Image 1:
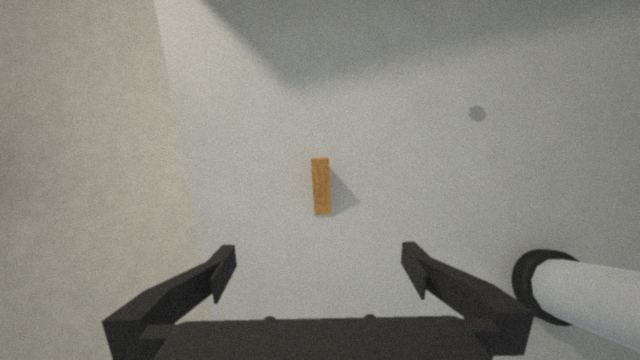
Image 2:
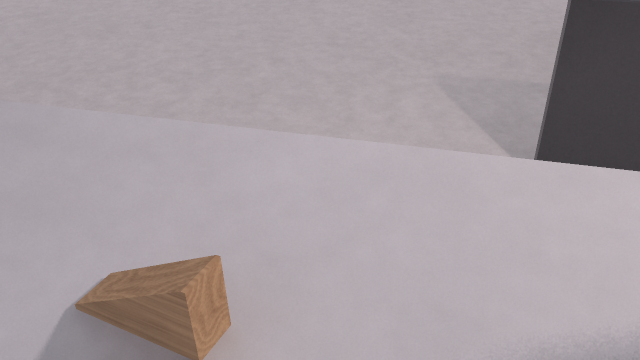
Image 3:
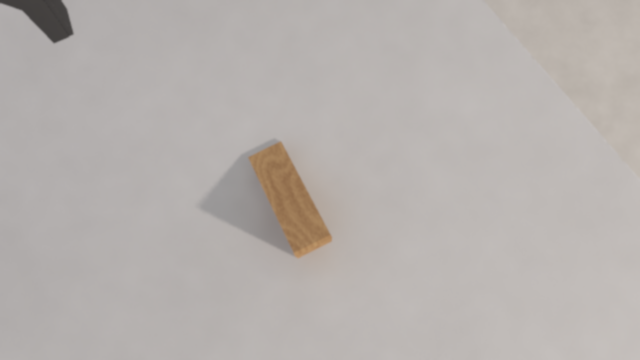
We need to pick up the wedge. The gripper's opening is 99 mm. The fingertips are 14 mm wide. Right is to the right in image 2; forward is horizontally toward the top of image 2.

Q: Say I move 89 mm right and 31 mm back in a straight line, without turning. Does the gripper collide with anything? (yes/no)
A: no
